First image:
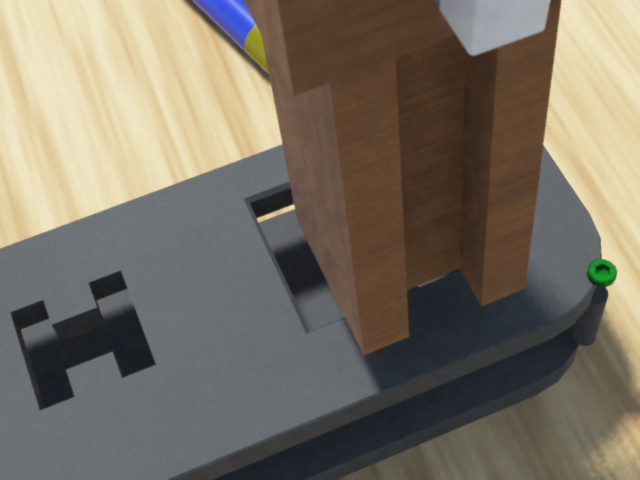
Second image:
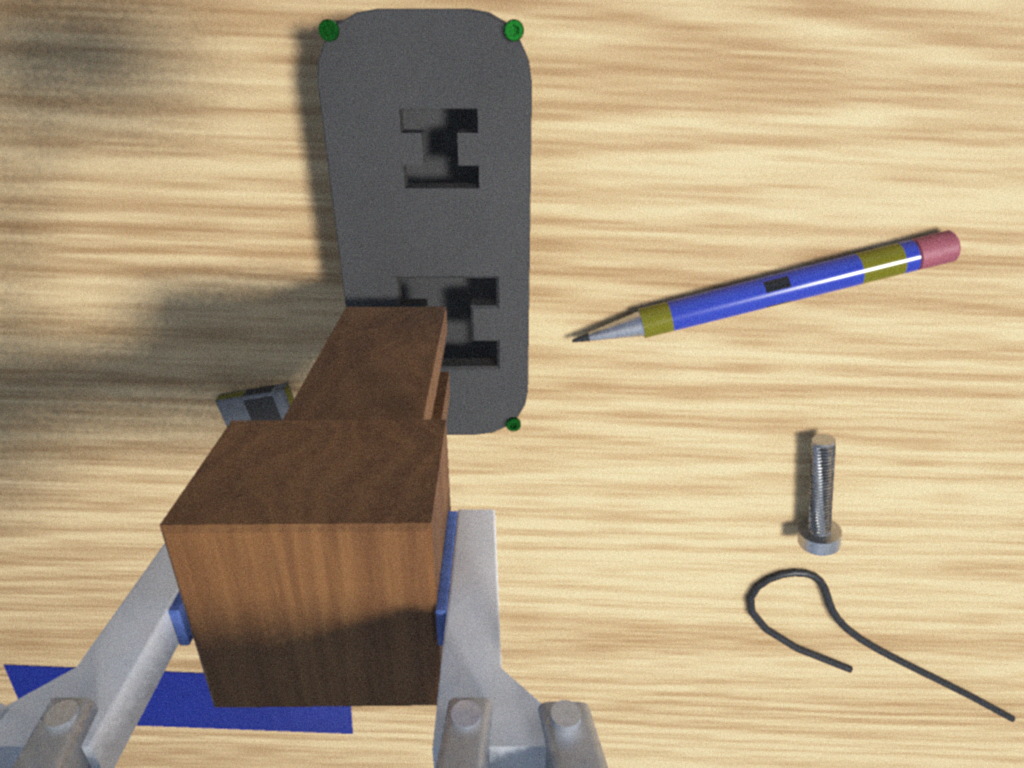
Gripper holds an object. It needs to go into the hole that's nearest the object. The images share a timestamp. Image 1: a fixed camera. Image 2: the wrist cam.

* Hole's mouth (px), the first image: [353, 232]
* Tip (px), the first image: [407, 253]
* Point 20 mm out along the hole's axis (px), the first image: [349, 177]
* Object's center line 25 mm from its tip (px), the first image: [404, 178]
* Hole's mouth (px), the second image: [448, 324]
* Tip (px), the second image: [399, 352]
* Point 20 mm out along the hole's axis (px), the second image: [444, 349]
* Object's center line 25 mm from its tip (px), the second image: [388, 386]
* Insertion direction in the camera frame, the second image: [0.00, -0.48, 0.88]
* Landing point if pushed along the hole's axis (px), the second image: [404, 337]
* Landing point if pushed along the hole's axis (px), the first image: [407, 284]

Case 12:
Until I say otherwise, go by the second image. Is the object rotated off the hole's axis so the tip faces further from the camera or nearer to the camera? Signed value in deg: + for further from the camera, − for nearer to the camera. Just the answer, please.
+1

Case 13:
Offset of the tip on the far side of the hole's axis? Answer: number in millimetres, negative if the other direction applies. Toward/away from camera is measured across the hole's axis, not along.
+9

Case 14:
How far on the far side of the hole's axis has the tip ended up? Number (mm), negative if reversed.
+9

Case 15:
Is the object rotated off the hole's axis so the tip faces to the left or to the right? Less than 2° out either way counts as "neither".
neither

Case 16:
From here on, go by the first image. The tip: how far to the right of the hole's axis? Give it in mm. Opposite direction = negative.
+11
